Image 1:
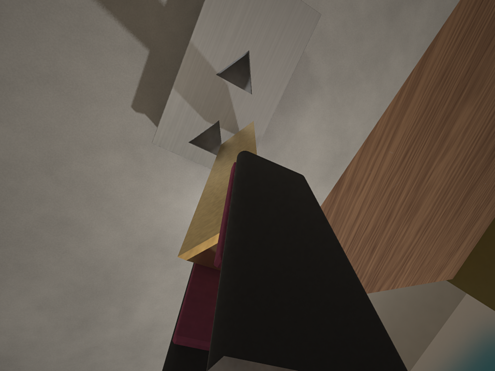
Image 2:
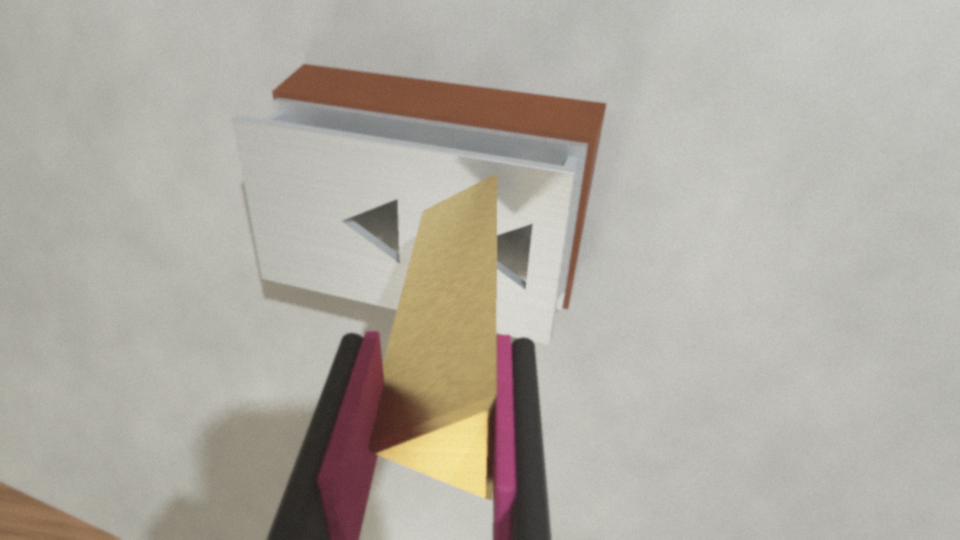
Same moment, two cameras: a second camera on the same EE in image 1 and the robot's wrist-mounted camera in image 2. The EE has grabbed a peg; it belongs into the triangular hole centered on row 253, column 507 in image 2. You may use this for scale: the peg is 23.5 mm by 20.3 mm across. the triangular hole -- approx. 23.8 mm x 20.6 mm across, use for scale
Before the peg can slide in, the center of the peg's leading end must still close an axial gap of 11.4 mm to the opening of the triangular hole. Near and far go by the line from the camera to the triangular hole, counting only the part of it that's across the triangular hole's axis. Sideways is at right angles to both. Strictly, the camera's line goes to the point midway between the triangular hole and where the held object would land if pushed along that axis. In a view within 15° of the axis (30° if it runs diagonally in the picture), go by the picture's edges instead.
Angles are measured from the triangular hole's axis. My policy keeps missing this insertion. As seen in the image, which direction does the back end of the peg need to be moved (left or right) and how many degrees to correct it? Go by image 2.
Left, 14 degrees

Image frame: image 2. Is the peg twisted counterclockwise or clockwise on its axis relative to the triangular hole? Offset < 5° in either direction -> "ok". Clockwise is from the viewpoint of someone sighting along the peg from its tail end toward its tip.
ok

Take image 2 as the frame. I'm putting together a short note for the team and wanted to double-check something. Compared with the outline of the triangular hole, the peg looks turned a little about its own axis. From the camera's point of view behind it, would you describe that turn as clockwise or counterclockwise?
Counterclockwise

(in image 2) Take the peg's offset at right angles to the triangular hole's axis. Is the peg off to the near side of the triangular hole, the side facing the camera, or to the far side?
near

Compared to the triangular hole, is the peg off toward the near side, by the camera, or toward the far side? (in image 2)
Toward the near side, 13.2 mm.

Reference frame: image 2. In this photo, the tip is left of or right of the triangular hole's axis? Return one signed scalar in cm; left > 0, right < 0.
1.56

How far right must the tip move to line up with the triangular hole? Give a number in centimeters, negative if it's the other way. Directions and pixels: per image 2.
1.56
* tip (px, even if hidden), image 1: (243,141)
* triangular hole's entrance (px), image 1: (210,140)
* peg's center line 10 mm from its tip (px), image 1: (243,147)
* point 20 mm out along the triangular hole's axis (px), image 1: (207,142)
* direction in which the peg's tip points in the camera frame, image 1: [0.00, -0.49, 0.87]
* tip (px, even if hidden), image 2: (471,210)
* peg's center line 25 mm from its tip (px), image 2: (467,255)
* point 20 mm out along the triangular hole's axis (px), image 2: (488,287)
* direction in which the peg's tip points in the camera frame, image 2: [0.03, -0.52, 0.85]
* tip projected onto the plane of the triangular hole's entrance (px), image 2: (483,194)
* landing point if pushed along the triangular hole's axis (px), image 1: (242,141)

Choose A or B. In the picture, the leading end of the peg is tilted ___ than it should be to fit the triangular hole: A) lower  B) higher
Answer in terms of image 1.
B

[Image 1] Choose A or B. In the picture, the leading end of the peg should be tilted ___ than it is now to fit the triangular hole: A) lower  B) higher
A
